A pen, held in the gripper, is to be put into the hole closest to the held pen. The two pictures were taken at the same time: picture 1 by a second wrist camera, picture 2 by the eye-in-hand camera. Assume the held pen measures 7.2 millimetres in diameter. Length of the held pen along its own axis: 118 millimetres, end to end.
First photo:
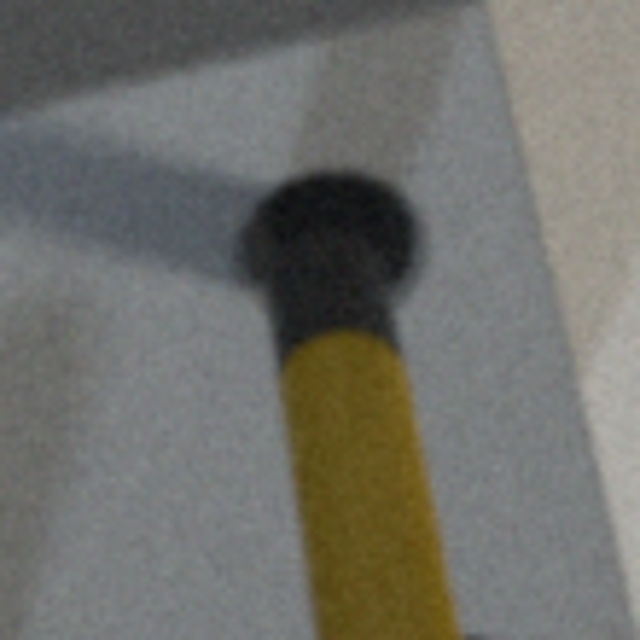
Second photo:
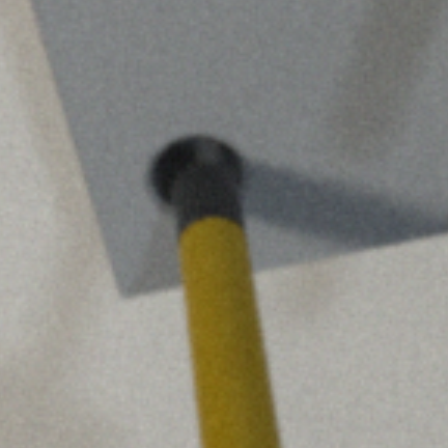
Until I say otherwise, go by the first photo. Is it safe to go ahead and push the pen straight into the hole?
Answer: Yes. It's lined up and straight, so guide it straight in.
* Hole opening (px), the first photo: [331, 250]
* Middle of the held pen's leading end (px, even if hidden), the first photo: [323, 273]
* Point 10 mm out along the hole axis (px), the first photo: [348, 344]
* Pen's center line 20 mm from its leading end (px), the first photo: [358, 473]
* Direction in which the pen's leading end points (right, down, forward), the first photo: [0.06, -0.49, 0.87]
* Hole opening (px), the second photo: [197, 178]
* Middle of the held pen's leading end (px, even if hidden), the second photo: [204, 184]
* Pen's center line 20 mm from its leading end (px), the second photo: [219, 293]
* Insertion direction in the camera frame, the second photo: [0.08, -0.50, 0.86]
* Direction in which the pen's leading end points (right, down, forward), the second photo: [0.08, -0.50, 0.86]
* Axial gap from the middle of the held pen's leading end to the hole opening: 1.9 mm
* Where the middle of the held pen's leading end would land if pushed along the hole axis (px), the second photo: [203, 175]
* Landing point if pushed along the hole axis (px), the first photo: [320, 256]
